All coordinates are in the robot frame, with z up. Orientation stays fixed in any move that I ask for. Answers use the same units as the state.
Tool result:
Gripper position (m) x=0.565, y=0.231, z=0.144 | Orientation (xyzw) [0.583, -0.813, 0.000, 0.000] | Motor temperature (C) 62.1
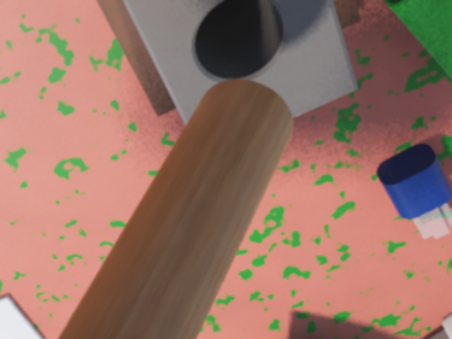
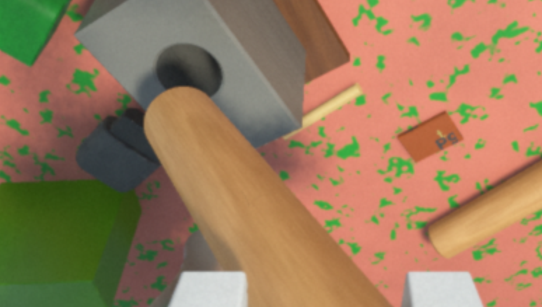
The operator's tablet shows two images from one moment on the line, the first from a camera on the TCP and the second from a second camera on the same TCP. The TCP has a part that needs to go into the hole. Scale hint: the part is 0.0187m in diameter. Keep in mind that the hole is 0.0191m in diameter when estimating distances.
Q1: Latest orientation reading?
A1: [0.583, -0.813, 0.000, 0.000]
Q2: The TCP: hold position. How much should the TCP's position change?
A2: x=0.000, y=0.000, z=0.000
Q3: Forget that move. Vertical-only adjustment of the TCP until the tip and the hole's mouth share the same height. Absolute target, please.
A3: x=0.565, y=0.231, z=0.118
